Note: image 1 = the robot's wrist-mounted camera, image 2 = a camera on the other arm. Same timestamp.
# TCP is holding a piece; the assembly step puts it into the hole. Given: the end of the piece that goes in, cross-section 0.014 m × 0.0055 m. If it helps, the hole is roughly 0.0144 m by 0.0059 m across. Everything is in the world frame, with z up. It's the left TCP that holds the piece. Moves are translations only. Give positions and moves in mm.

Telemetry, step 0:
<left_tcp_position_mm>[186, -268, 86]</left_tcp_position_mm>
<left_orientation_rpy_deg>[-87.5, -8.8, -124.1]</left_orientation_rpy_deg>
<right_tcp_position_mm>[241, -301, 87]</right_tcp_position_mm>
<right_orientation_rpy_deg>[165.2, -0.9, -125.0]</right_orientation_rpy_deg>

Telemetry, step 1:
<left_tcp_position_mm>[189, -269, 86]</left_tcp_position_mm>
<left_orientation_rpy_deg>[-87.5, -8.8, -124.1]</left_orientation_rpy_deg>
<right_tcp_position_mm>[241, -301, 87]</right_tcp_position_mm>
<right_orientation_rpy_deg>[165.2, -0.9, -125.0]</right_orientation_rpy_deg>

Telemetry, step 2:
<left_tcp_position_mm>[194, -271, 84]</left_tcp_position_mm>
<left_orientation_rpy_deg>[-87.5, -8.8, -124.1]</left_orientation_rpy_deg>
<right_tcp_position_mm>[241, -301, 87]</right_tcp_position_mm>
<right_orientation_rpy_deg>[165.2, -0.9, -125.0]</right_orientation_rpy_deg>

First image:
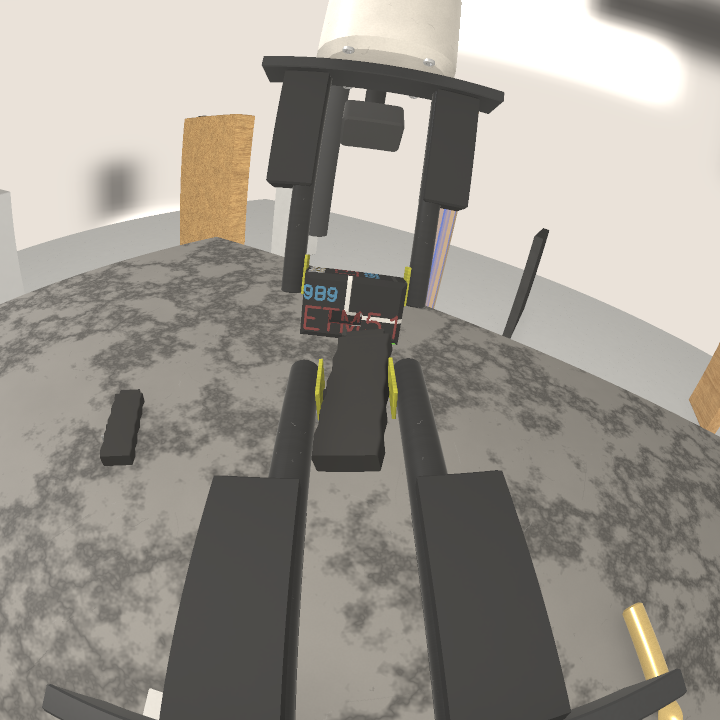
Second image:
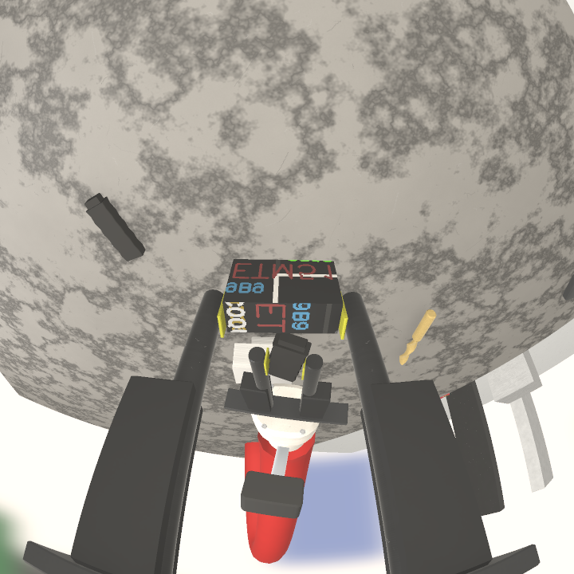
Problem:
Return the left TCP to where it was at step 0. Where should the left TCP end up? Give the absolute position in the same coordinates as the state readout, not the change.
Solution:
[186, -268, 86]
